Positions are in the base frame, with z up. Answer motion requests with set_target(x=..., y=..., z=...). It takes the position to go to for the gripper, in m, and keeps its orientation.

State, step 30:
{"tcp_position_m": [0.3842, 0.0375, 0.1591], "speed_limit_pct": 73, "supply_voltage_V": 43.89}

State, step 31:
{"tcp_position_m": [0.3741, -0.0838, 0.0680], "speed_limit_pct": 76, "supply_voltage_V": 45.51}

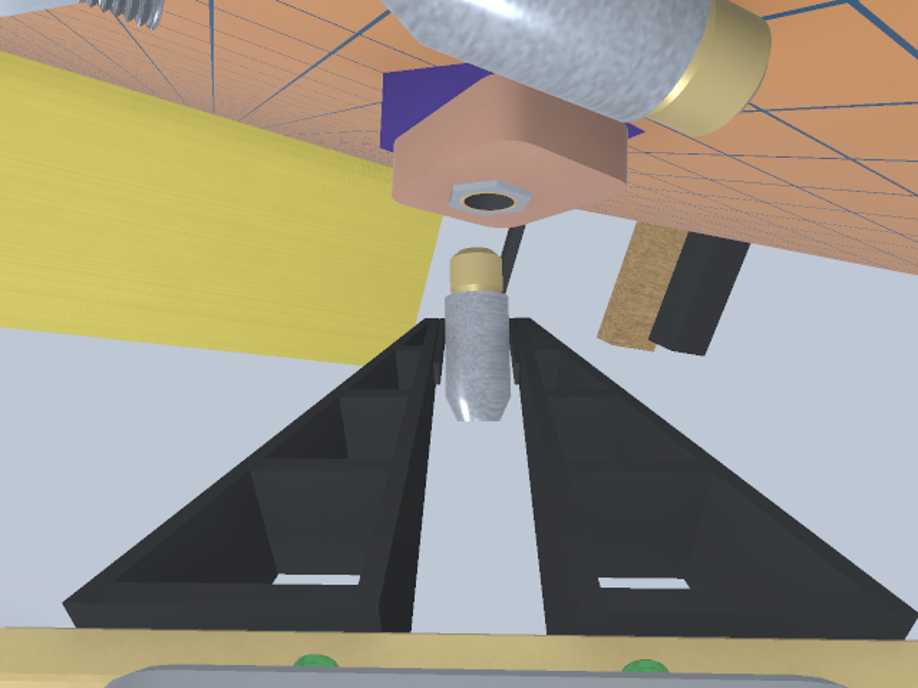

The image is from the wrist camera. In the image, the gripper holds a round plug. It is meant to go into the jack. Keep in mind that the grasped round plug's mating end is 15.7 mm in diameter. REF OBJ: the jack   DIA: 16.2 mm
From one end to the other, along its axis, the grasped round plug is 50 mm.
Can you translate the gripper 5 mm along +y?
set_target(x=0.3741, y=-0.0788, z=0.0680)
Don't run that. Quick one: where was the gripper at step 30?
[0.3842, 0.0375, 0.1591]
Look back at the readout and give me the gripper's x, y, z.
[0.3741, -0.0838, 0.0680]
